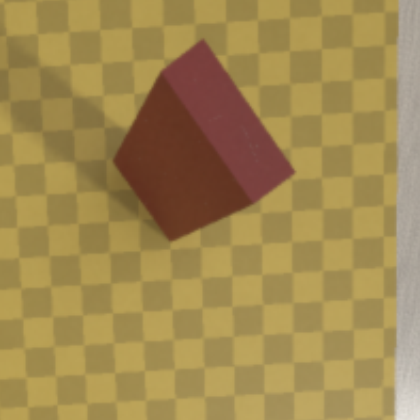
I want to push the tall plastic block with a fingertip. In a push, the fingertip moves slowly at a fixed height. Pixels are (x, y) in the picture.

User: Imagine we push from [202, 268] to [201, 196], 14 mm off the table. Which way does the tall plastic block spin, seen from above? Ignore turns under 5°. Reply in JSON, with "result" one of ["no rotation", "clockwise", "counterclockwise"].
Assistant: {"result": "counterclockwise"}
